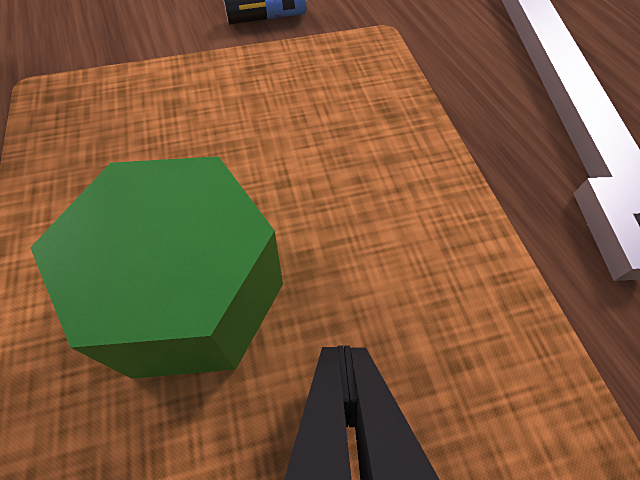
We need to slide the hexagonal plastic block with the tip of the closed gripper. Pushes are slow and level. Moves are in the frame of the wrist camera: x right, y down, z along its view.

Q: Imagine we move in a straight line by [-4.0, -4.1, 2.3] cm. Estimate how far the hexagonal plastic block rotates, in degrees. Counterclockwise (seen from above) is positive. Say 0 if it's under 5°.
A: 19

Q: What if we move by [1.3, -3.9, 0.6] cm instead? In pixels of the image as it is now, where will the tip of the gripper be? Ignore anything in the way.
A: [377, 244]

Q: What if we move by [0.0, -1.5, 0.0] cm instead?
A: [343, 315]
